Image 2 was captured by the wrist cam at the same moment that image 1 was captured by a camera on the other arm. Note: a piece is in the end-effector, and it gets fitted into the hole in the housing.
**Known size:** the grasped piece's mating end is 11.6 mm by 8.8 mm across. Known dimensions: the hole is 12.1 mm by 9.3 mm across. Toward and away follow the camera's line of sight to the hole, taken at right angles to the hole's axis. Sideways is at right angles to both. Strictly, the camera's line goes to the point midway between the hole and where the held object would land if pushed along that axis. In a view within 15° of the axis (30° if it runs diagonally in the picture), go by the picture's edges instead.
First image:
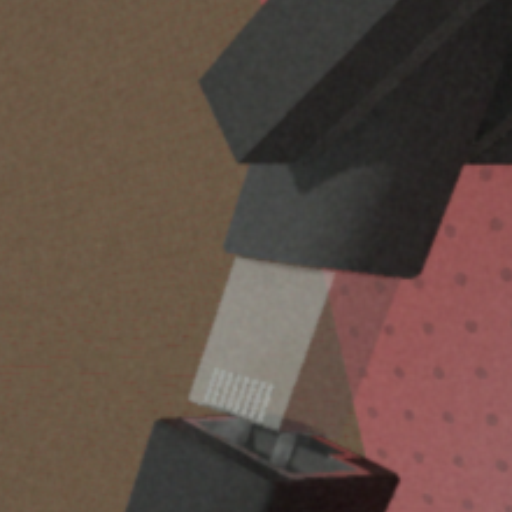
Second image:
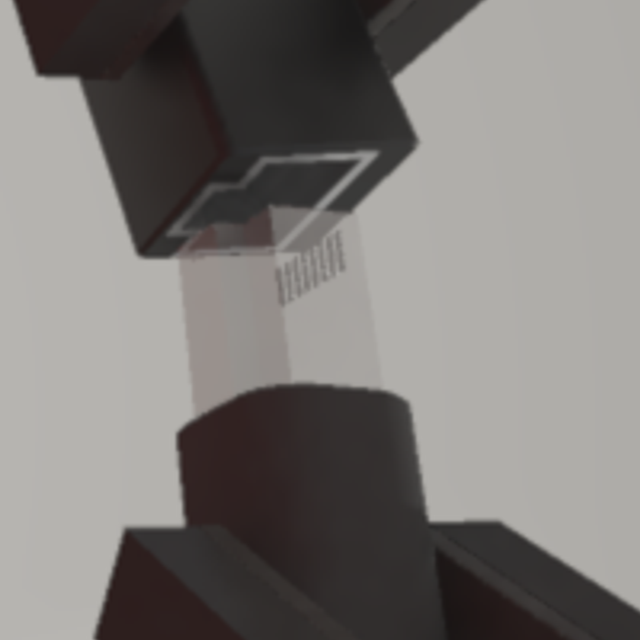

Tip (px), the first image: [259, 419]
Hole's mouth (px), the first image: [272, 445]
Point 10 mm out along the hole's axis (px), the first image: [310, 347]
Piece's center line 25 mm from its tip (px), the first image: [354, 155]
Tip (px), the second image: [264, 240]
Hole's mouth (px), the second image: [271, 206]
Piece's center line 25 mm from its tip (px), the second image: [301, 540]
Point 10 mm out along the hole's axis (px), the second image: [313, 313]
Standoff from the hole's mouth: 1.8 mm
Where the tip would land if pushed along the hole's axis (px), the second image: [257, 222]
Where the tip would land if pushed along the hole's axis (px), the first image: [253, 435]

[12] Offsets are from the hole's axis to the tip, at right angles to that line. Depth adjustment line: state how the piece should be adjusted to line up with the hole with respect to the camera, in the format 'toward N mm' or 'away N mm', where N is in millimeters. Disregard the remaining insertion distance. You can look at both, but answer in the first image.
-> toward 1.4 mm

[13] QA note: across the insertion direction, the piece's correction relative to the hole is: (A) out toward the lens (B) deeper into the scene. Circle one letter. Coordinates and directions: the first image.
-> A

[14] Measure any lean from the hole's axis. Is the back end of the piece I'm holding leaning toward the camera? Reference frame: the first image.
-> No.

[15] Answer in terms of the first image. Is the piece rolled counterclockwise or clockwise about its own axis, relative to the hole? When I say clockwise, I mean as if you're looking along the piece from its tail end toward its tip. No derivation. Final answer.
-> Clockwise
